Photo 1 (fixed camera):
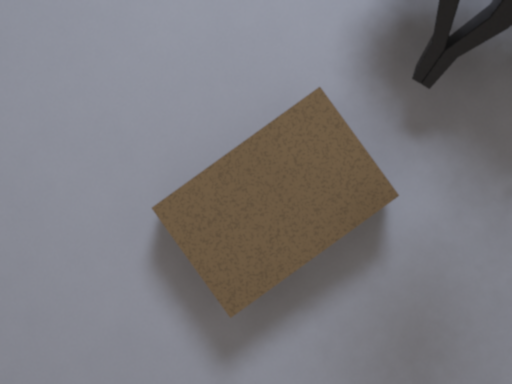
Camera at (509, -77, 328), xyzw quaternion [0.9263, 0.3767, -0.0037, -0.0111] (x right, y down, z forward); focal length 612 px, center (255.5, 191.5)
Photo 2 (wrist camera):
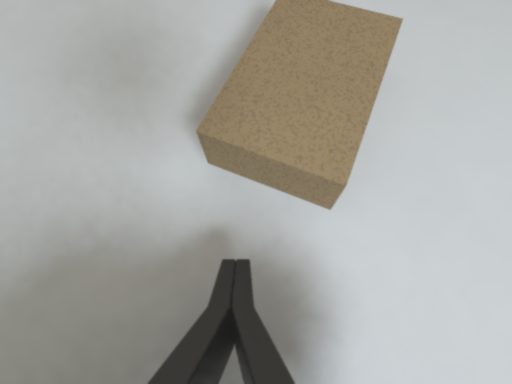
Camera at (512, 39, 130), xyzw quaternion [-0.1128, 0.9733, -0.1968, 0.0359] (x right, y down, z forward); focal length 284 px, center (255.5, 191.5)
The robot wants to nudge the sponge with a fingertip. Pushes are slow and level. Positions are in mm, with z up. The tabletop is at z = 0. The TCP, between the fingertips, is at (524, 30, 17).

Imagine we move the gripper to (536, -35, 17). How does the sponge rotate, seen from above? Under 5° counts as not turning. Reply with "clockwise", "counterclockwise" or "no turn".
clockwise
